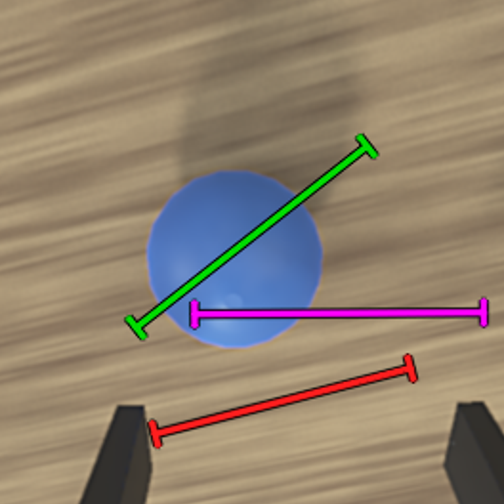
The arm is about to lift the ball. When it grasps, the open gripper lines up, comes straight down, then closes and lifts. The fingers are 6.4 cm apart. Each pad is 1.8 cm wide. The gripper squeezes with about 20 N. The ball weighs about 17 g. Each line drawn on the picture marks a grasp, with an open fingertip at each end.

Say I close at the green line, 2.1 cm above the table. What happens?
It's held firmly, and lifts cleanly.
